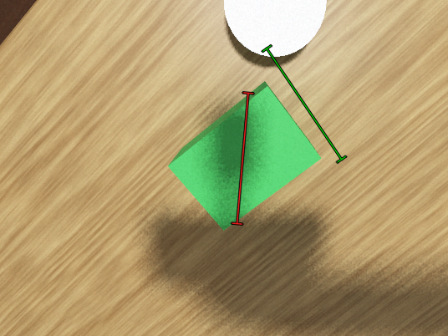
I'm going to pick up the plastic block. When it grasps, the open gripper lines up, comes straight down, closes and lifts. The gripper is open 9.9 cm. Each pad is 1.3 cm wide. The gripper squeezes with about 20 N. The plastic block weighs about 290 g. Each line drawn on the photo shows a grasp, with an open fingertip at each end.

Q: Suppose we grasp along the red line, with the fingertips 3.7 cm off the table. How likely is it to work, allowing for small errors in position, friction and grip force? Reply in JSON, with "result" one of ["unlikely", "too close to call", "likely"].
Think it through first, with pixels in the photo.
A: Open fingertips: [237, 223] and [248, 93]
Way in: a finger hits the plastic block at [254, 96].
Answer: {"result": "unlikely"}
